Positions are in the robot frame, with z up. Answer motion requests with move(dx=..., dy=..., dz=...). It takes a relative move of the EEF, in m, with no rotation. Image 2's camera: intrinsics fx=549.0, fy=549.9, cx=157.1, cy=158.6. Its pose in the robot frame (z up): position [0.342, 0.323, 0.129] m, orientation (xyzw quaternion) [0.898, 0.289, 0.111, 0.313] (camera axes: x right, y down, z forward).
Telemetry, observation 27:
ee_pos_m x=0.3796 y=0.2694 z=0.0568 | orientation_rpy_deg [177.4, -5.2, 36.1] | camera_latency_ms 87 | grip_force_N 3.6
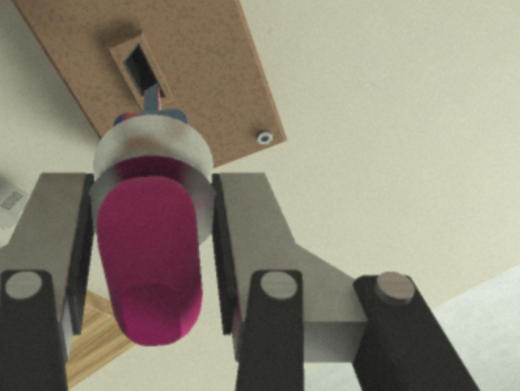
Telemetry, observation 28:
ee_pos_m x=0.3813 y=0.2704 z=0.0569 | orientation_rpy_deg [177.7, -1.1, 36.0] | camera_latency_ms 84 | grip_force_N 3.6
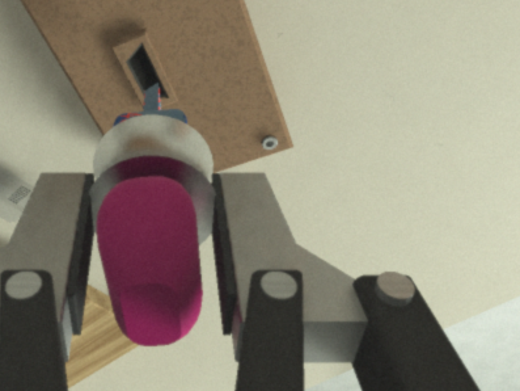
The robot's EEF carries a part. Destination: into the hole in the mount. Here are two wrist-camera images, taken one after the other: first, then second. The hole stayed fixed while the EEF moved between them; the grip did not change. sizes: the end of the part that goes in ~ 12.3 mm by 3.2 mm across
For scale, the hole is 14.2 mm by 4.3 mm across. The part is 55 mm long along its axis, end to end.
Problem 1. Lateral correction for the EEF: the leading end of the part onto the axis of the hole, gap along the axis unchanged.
move(dx=-0.0024, dy=0.0003, dz=0.0000)
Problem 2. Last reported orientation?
[177.7, -1.1, 36.0]
